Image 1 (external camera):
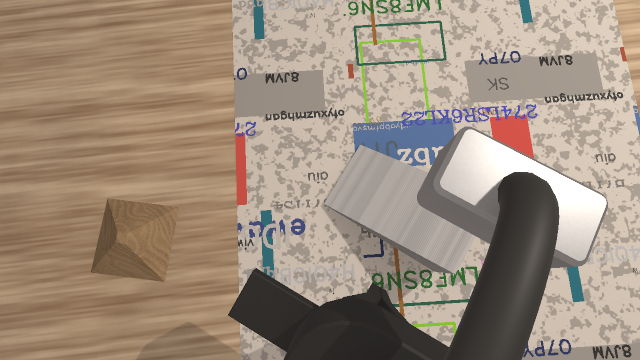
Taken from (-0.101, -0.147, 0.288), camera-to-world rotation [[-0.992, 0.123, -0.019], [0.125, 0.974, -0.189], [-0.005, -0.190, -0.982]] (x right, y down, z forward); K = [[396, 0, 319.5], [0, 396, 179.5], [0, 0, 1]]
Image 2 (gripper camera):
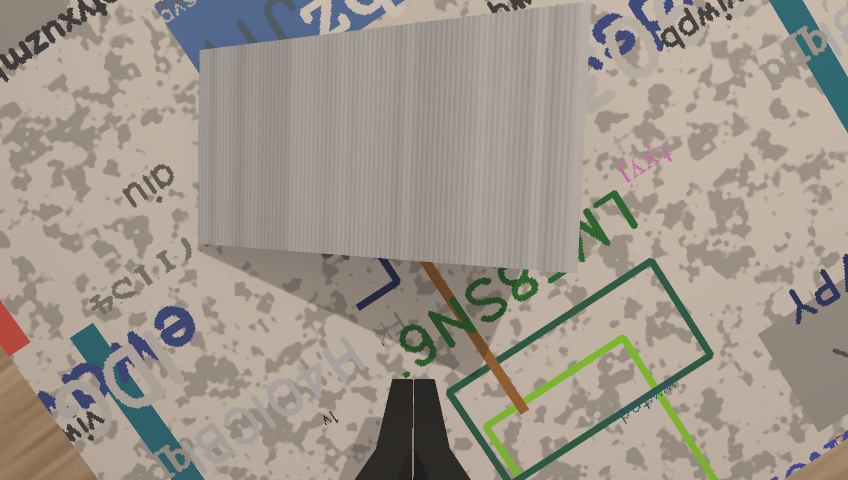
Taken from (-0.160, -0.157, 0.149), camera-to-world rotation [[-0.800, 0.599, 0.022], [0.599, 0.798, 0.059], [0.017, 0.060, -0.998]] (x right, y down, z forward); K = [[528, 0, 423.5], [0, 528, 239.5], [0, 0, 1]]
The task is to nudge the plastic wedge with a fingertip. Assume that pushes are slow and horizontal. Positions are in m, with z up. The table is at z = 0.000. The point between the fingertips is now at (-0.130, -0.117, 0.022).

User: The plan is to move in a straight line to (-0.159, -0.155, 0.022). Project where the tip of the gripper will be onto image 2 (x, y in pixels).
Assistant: (416, 215)

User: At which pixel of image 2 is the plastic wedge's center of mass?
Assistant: (416, 150)

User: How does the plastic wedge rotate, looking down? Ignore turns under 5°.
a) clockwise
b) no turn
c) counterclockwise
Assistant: b

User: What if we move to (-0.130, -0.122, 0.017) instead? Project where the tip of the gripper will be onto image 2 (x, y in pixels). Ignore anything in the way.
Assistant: (402, 390)

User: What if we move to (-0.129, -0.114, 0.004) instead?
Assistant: (416, 399)

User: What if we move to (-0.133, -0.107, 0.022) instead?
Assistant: (445, 436)

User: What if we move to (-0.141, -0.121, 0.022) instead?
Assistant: (440, 371)
